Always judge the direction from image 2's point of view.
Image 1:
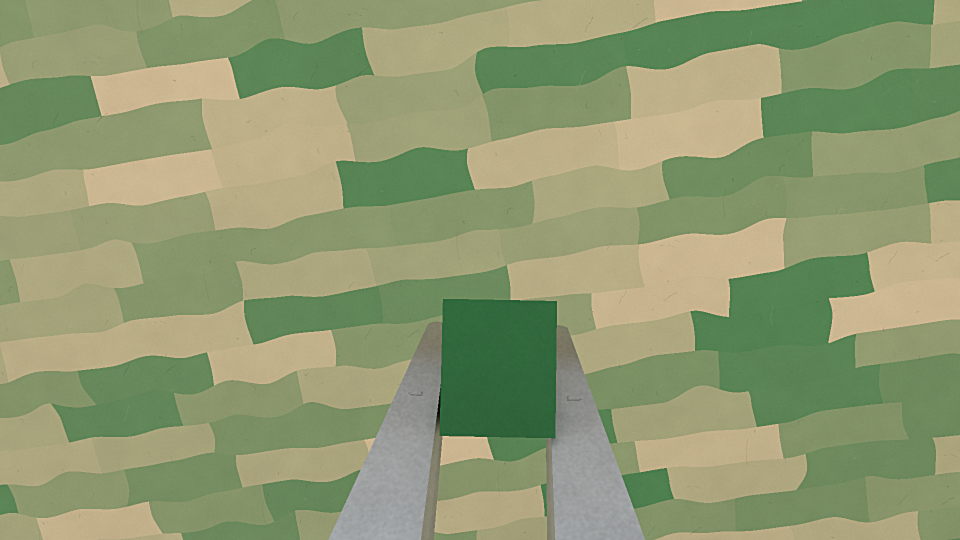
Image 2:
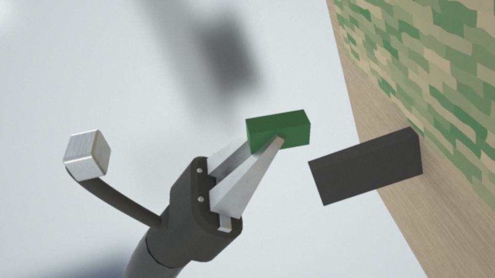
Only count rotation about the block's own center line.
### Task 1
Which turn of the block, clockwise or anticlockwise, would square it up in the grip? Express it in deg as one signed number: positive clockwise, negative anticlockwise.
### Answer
+2
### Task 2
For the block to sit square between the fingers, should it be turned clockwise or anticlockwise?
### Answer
clockwise
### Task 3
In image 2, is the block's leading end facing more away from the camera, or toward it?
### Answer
toward
